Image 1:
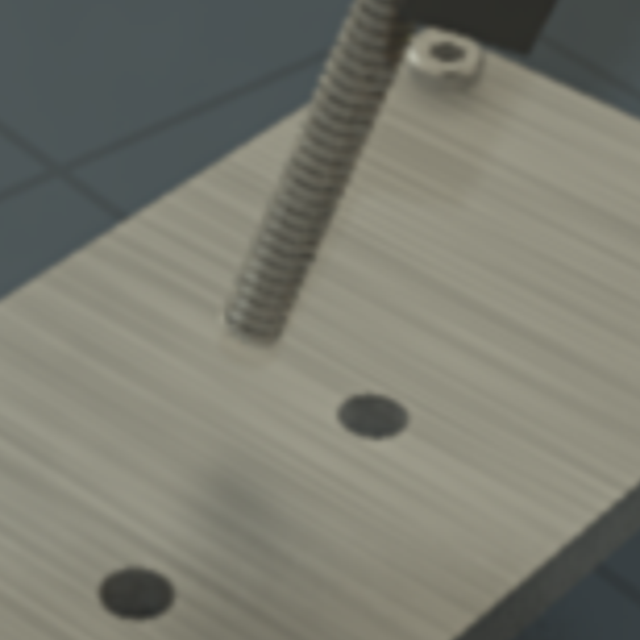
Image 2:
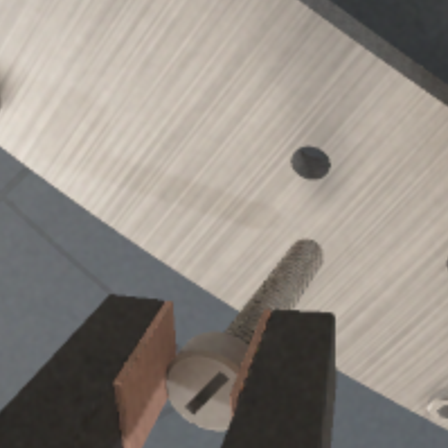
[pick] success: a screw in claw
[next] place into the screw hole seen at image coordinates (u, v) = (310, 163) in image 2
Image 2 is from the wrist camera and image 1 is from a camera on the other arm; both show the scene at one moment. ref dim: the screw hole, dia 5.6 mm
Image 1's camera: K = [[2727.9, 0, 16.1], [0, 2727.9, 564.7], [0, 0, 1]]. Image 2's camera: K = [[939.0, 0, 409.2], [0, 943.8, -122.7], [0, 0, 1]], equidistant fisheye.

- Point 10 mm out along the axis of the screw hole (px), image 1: (385, 312)
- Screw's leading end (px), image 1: (248, 329)
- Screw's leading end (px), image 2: (307, 254)
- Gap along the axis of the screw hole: 7.8 mm
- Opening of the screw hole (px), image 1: (372, 416)
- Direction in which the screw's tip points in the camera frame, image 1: [-0.30, 0.74, 0.60]
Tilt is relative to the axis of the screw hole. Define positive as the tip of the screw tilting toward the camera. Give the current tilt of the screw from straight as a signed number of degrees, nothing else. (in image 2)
-14.4
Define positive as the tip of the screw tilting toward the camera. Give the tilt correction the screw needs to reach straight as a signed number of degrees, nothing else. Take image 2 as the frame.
14.4
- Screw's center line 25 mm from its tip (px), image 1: (372, 44)
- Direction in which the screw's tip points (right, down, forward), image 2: [0.15, 0.02, 0.99]
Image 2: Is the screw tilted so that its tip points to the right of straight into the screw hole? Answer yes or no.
yes
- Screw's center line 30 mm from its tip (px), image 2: (237, 351)
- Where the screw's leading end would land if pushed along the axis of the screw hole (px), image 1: (241, 409)
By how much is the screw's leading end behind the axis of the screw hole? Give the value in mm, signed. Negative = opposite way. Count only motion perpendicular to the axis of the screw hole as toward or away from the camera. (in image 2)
9.6
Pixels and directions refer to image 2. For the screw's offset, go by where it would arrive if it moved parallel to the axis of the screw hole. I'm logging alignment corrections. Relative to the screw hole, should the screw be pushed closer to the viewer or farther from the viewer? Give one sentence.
It should be pushed closer to the viewer.
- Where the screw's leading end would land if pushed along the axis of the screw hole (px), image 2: (316, 221)
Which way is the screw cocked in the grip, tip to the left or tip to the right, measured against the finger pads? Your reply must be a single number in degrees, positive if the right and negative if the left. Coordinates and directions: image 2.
7.0
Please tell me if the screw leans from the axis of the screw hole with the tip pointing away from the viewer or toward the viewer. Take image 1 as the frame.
Toward
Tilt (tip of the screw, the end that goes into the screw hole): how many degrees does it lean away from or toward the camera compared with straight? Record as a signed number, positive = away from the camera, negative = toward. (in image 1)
-6.2°
